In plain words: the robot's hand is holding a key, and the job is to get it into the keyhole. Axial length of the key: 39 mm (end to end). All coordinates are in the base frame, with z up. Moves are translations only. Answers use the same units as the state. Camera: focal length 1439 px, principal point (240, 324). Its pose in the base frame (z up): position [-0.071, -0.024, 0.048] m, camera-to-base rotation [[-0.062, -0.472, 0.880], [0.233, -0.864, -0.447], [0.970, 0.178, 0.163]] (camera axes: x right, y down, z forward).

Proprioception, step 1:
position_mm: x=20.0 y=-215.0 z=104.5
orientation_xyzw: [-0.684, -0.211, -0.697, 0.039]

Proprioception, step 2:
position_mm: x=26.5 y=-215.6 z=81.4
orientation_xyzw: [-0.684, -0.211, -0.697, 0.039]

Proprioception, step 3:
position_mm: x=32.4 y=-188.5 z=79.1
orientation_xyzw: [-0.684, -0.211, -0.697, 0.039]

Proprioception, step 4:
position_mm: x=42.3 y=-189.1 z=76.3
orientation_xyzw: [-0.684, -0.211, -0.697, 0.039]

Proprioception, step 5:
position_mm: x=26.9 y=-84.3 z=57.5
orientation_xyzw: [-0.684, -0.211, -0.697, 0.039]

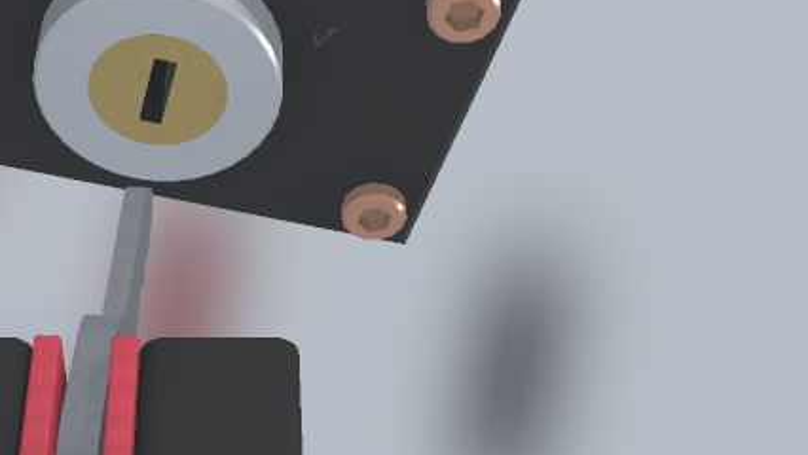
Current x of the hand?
26.9

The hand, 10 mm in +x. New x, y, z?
x=36.9 y=-84.3 z=57.5
